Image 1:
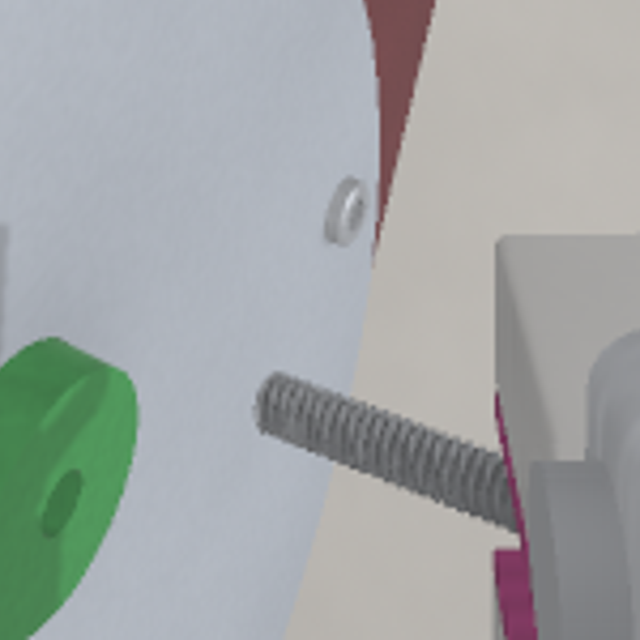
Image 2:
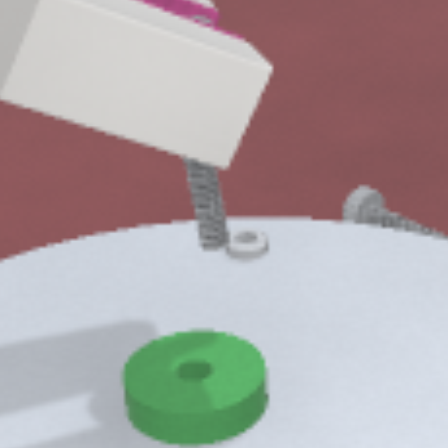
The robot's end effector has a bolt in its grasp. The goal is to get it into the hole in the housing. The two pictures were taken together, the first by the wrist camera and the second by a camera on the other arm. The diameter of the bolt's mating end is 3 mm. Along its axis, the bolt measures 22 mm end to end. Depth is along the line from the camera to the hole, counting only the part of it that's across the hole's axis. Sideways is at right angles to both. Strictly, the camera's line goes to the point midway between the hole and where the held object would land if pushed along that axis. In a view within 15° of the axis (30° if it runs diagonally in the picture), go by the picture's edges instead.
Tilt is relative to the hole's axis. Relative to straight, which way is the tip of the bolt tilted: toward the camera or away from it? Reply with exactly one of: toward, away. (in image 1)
away
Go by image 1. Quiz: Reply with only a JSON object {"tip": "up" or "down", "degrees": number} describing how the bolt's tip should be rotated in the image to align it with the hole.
{"tip": "up", "degrees": 3}
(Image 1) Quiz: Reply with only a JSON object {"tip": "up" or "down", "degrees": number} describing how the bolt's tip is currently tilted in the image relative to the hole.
{"tip": "down", "degrees": 3}
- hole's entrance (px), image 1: [62, 503]
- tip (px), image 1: [269, 401]
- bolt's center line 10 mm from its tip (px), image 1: [443, 468]
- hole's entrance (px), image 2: [194, 370]
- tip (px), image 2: [216, 245]
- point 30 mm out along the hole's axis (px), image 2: [170, 93]
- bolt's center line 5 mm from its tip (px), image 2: [206, 198]
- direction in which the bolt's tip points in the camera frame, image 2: [0.12, 0.88, 0.47]
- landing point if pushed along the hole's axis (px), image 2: [221, 321]
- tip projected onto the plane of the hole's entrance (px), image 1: [123, 330]
